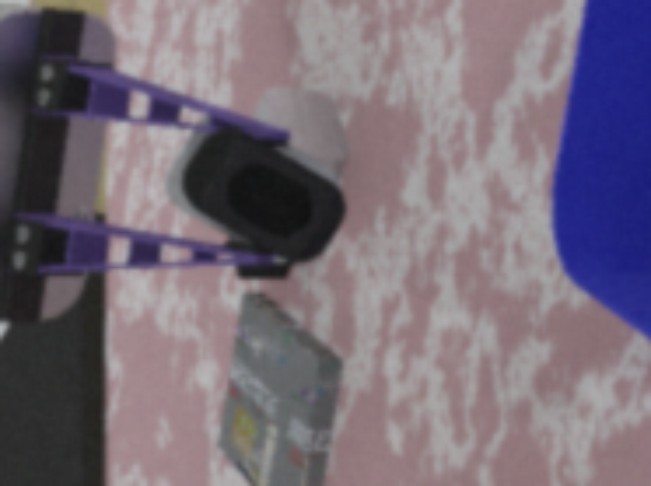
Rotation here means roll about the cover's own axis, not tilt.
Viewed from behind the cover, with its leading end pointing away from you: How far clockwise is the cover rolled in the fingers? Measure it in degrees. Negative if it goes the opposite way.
-26
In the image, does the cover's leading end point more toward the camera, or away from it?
Toward
